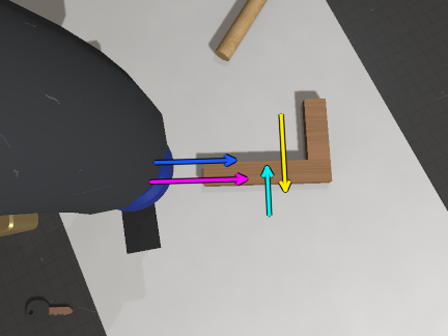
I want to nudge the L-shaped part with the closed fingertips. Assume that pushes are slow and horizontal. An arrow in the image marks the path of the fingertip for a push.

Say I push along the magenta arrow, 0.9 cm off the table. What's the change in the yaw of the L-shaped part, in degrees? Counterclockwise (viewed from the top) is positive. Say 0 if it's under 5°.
10
